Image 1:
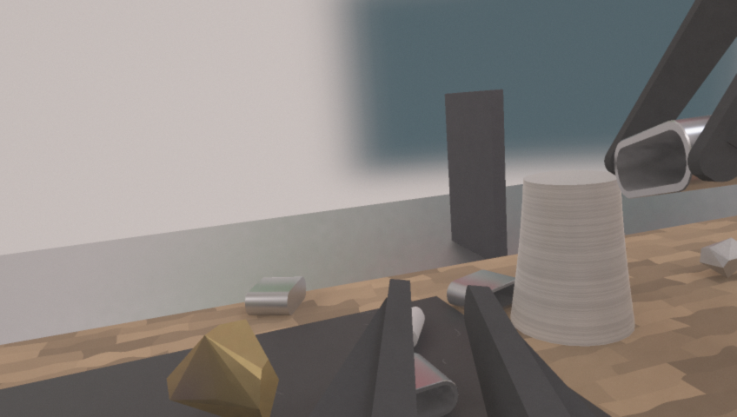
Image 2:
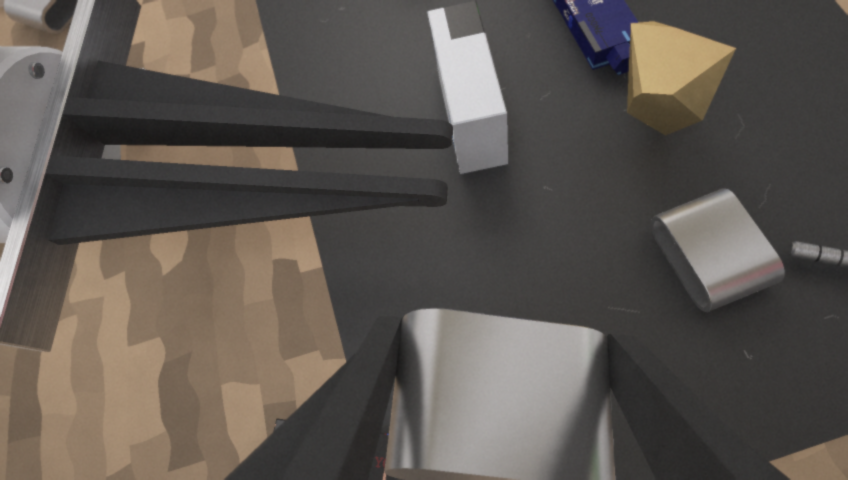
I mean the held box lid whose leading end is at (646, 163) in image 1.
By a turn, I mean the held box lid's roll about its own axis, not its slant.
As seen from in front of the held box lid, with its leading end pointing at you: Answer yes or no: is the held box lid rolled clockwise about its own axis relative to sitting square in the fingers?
No
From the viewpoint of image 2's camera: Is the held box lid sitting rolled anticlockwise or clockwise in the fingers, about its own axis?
Clockwise
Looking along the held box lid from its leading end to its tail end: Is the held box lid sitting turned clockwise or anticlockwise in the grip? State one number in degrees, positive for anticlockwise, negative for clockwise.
7
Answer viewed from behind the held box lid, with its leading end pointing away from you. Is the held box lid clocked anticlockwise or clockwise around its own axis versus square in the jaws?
Clockwise
